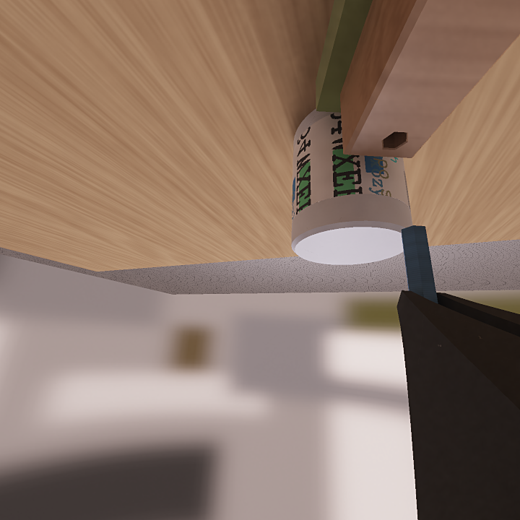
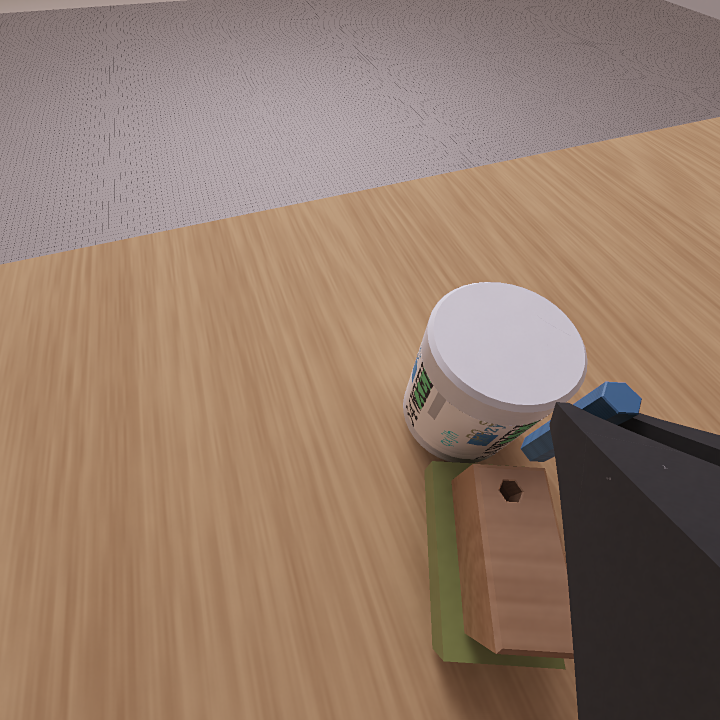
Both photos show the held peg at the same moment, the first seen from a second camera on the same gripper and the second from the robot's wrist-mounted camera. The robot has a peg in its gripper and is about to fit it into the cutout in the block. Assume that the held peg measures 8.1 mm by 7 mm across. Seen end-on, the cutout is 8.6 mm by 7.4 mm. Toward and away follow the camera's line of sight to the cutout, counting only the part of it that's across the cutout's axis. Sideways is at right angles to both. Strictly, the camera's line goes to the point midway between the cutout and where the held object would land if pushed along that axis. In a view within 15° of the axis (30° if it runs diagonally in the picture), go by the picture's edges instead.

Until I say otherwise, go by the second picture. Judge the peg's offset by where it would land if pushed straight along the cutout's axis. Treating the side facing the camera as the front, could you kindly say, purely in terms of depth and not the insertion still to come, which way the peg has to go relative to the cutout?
Toward the back

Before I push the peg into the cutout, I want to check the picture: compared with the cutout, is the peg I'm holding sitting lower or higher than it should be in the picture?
higher
